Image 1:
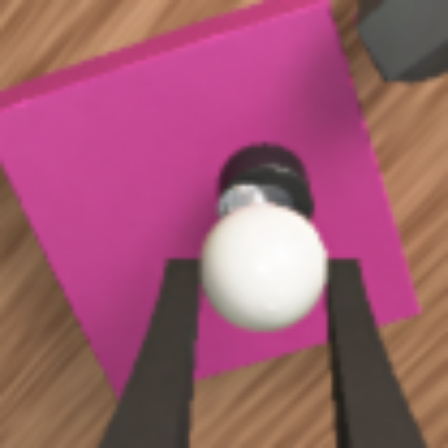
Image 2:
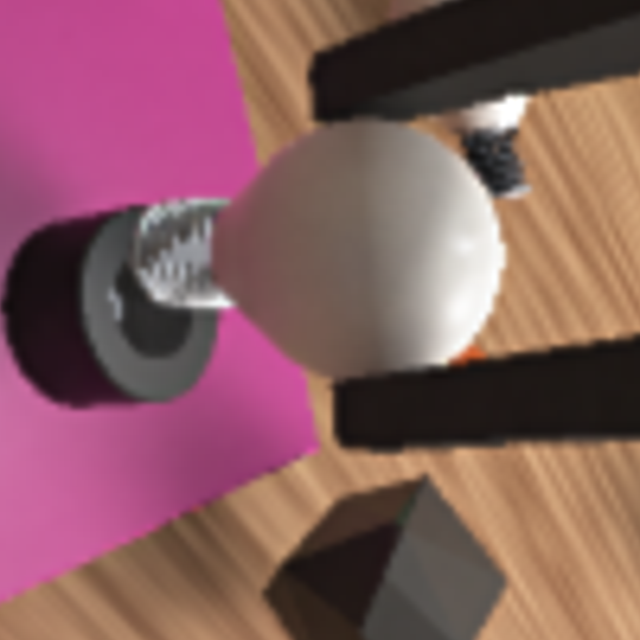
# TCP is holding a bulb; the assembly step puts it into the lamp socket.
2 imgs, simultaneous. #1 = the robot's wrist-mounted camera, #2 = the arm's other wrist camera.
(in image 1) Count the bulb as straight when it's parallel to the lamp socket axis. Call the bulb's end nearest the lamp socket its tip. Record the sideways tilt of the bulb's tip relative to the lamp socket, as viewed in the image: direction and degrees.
Left, 6°
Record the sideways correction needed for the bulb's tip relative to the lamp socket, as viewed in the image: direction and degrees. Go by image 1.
Right, 6°
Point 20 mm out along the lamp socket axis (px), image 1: (272, 253)
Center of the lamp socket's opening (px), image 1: (266, 209)
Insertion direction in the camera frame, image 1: [-0.06, -0.48, 0.88]
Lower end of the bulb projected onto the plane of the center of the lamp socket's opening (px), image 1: (242, 205)
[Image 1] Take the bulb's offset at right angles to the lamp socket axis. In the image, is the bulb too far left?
Yes
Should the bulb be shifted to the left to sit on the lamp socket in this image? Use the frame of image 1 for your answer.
No
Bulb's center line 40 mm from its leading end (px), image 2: (474, 254)
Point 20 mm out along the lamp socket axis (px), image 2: (295, 285)
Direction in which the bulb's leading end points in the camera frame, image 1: [-0.17, -0.47, 0.87]
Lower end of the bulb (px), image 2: (166, 253)
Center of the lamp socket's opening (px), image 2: (154, 303)
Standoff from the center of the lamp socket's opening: 1 mm
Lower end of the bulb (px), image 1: (242, 207)
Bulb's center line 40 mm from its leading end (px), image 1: (273, 300)
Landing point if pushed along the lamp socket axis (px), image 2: (161, 254)
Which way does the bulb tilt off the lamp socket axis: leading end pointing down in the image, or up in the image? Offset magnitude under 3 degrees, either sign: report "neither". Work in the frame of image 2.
Up
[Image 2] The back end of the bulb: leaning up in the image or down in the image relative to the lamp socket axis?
Down
